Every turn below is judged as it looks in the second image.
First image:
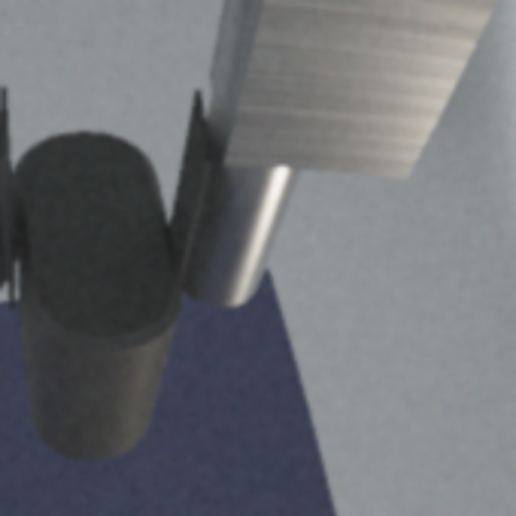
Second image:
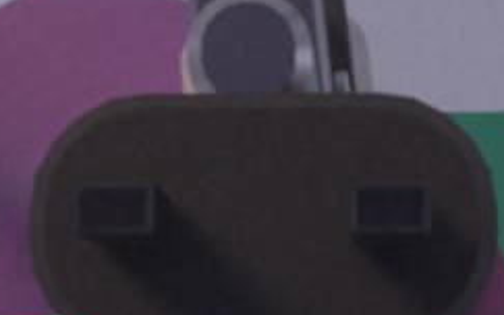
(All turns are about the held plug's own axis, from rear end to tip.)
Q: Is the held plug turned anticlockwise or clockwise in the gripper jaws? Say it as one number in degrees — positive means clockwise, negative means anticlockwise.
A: +6.6

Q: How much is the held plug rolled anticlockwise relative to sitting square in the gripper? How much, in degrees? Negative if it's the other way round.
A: -6.6

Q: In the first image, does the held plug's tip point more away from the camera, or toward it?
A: away
